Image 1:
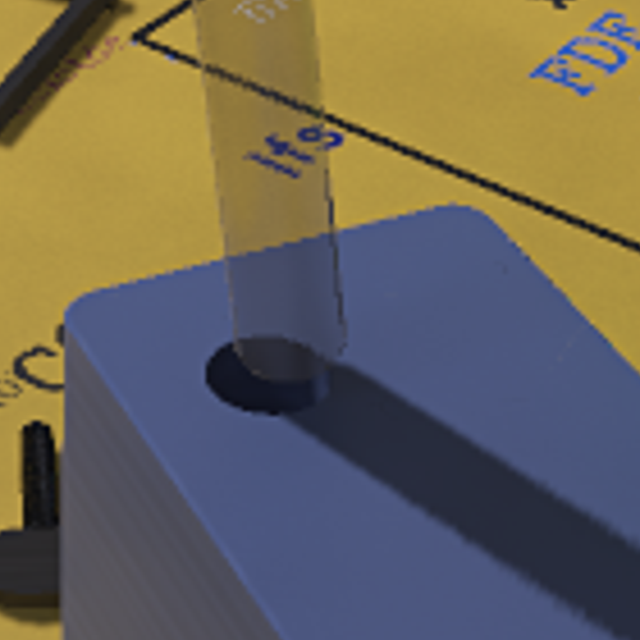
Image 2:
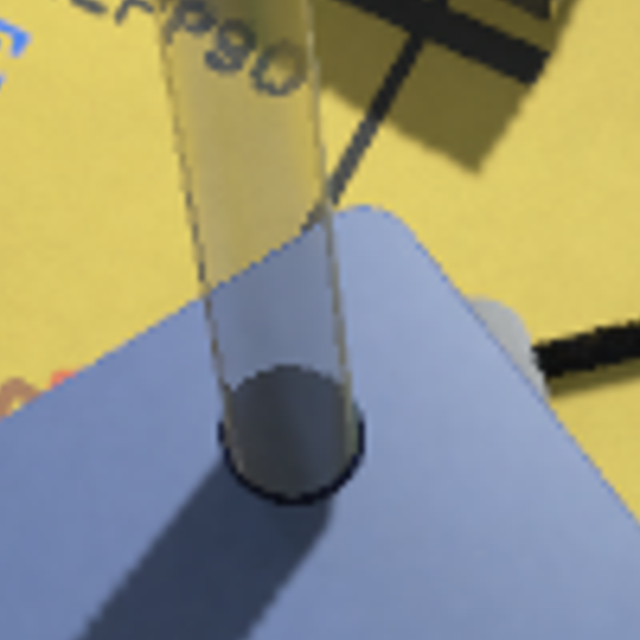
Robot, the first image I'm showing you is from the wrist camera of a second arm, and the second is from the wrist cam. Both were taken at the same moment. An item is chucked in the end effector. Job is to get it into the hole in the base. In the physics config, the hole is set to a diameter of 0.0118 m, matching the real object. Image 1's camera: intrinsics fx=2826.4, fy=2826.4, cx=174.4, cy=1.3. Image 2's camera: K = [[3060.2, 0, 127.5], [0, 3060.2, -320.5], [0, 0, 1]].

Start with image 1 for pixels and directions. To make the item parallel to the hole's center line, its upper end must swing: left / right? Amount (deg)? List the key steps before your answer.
Tip at (291, 348)
30 mm back along its center line: (262, 87)
If it were straight, that would be at (308, 69)
The difference has a component of 44.5 px left
At about 11.69 px/mm, that's 44.5 / 11.69 = 3.8 mm
Its upper end leans asin(3.8 / 30) = 7° that way, so its tip points right
=> 7° right

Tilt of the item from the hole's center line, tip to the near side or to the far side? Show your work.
Tip at (291, 348)
30 mm back along its center line: (262, 87)
If it were straight, that would be at (308, 69)
The difference has a component of 16.9 px to the near side
At about 6.16 px/mm, that's 16.9 / 6.16 = 2.7 mm
Its upper end leans asin(2.7 / 30) = 5° that way, so its tip points to the far side
=> far side

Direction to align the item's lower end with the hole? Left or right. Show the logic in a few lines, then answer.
Tip at (291, 348), hole at (268, 374)
Gap along the axis ≈ 3.4 mm
Pushed straight in, it lands at (289, 377)
Its miss has a component of 21.4 px right
Scale that way ≈ 10.88 px/mm
Offset = 21.4 / 10.88 = 2.0 mm
=> left
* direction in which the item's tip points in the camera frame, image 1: [0.11, 0.81, 0.57]
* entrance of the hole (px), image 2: (292, 434)
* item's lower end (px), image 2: (293, 441)
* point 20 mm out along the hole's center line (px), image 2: (301, 328)
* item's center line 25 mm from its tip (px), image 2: (268, 268)
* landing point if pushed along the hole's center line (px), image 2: (291, 458)

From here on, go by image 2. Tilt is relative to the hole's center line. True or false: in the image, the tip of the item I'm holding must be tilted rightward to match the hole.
False
